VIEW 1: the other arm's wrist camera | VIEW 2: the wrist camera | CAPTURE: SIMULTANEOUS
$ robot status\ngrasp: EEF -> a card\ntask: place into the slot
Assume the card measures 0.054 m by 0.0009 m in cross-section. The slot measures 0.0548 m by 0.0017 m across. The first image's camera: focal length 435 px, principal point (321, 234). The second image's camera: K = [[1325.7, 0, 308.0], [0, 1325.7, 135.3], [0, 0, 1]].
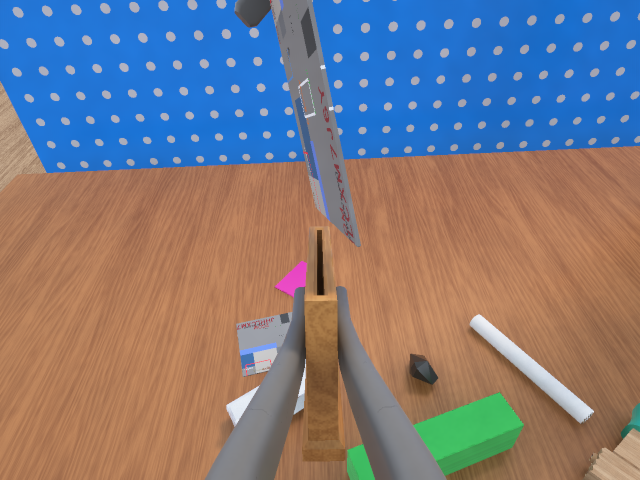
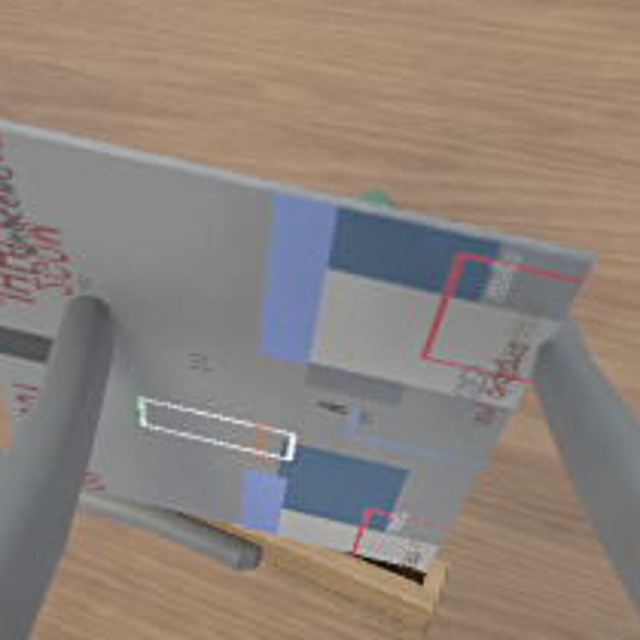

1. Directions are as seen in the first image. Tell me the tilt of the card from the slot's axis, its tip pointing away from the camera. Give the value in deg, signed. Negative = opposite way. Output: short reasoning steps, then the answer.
If it were straight, the card would be seen about 76° from end-on
It's seen about 77° from end-on
Its tail end leans 77 - 76 = 1° farther from the camera, so its tip points closer to the camera
Answer: -1
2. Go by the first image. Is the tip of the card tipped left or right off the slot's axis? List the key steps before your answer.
Tip at (333, 223)
50 mm back along its center line: (291, 26)
If it were straight, that would be at (331, 21)
The difference has a component of 40.1 px left
At about 4.15 px/mm, that's 40.1 / 4.15 = 9.7 mm
Its tail end leans asin(9.7 / 50) = 11° that way, so its tip points right
Answer: Right
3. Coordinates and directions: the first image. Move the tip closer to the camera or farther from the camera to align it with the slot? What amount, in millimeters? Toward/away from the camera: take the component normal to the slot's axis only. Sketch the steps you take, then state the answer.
Tip at (333, 223), slot at (319, 253)
Gap along the axis ≈ 8.6 mm
Pushed straight in, it lands at (333, 253)
Its miss has a component of 0.4 px farther from the camera
Scale that way ≈ 1.14 px/mm
Offset = 0.4 / 1.14 = 0.4 mm
Answer: Closer, 0.4 mm
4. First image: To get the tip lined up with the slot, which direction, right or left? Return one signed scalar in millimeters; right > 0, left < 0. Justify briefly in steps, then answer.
Tip at (333, 223), slot at (319, 253)
Gap along the axis ≈ 8.6 mm
Pushed straight in, it lands at (333, 253)
Its miss has a component of 14.0 px right
Scale that way ≈ 3.62 px/mm
Offset = 14.0 / 3.62 = 3.9 mm
Answer: -3.9
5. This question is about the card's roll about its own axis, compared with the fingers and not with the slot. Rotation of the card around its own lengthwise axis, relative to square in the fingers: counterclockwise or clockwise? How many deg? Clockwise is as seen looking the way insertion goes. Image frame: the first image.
Clockwise, 15°
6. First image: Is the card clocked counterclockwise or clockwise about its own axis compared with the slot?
Counterclockwise
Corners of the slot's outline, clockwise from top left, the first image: (316, 228), (321, 228), (324, 292), (316, 292)
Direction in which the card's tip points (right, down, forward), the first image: [0.21, 0.95, 0.25]
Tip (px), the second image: (225, 519)
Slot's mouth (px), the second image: (239, 500)
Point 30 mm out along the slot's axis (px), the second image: (222, 463)
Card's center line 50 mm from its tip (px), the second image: (236, 366)
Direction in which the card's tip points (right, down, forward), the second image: [-0.08, 0.55, 0.83]
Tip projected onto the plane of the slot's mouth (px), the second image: (230, 528)
